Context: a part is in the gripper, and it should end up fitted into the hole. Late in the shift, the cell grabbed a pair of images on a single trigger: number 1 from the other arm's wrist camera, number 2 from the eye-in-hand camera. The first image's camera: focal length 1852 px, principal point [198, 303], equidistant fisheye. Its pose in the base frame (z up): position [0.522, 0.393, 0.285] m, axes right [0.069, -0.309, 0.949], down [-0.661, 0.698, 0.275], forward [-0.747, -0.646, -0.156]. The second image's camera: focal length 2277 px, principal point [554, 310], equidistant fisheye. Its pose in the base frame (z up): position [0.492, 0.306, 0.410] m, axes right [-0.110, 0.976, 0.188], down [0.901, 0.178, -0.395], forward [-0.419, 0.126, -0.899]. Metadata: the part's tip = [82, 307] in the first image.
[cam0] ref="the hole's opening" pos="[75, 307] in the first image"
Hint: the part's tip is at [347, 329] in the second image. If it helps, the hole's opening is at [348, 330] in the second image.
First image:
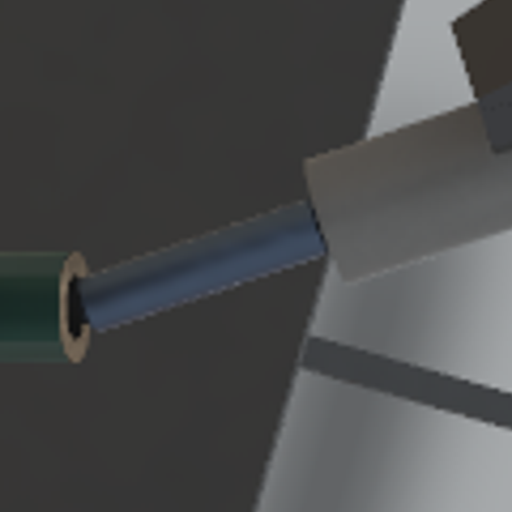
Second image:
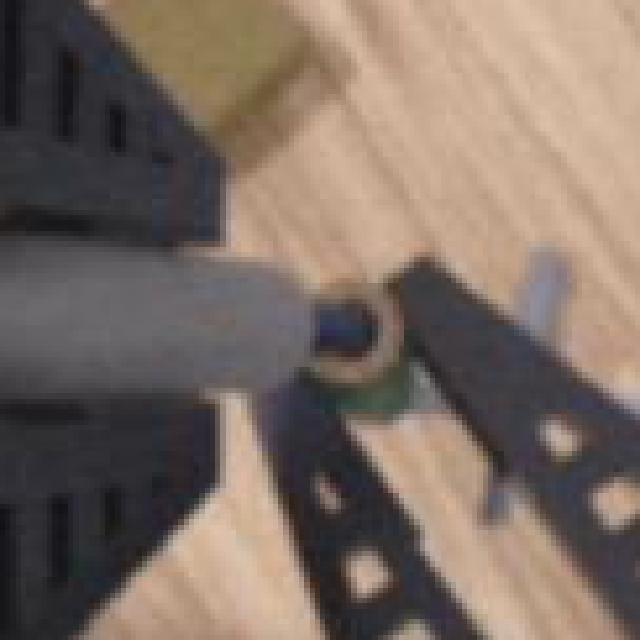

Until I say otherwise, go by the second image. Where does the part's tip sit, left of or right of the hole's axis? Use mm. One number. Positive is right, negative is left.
0
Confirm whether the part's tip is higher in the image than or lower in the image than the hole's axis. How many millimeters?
0 mm
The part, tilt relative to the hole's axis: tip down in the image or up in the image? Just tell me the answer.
up
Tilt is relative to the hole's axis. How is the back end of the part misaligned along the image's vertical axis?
Tilted down
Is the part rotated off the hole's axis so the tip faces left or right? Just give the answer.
right
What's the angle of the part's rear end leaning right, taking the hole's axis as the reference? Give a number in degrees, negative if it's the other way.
-15
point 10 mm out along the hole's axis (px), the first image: [216, 307]
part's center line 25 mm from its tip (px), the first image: [425, 189]
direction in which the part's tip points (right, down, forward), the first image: [-0.93, 0.32, 0.19]
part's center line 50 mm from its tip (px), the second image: [14, 318]
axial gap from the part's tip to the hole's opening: 1 mm
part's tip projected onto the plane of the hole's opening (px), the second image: [348, 330]
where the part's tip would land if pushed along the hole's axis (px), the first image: [75, 307]
